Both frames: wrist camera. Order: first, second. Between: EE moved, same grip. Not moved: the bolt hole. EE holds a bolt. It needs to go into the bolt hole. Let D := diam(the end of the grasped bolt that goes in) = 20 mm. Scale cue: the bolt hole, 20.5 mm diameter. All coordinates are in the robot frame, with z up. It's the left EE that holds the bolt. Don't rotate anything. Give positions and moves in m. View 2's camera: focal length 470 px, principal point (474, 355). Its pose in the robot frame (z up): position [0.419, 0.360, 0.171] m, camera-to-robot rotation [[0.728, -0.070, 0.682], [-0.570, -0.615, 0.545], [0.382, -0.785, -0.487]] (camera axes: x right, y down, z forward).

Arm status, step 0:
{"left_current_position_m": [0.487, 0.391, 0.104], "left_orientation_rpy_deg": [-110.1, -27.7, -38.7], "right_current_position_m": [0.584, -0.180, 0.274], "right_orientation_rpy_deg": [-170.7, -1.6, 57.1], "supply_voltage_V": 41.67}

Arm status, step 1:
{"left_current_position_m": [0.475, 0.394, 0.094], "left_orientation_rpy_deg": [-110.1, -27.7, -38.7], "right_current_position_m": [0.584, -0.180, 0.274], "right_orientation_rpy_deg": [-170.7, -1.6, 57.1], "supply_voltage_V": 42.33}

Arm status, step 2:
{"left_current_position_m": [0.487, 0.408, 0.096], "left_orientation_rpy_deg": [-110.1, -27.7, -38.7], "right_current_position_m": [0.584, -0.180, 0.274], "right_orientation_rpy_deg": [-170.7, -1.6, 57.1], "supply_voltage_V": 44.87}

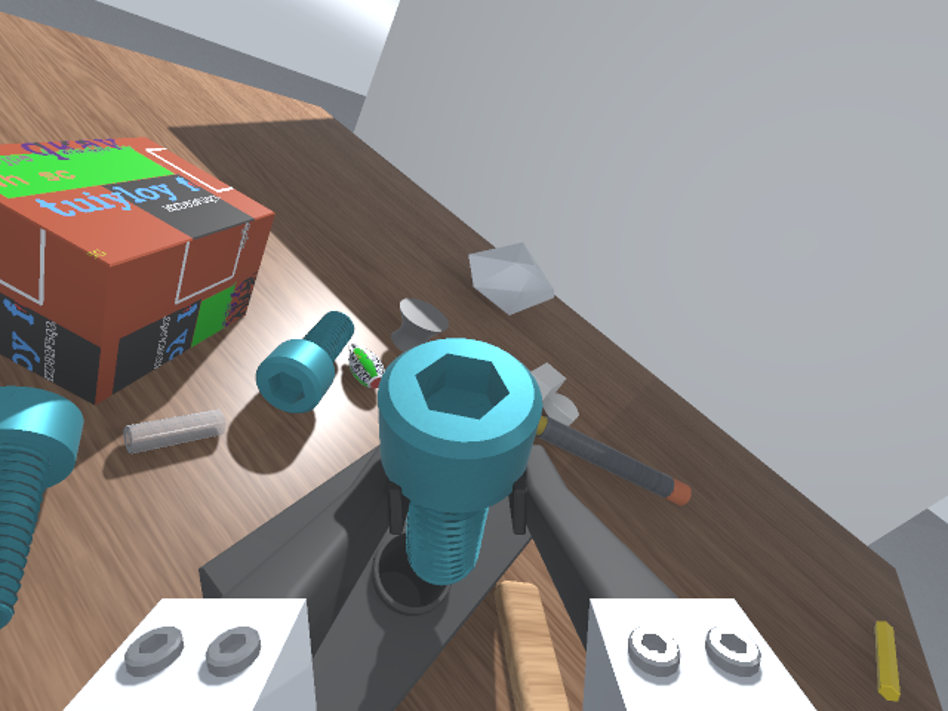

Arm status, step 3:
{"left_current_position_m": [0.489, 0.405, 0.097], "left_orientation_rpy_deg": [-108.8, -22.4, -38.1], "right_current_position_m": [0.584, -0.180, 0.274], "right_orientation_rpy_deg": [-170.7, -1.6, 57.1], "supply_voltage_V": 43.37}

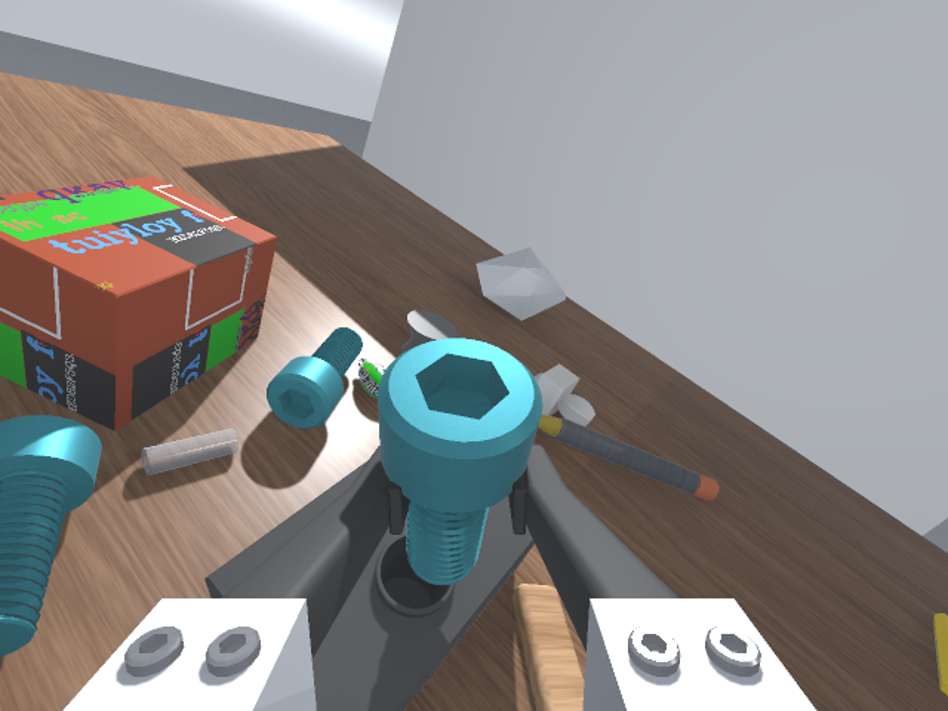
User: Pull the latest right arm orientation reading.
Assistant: [-170.7, -1.6, 57.1]
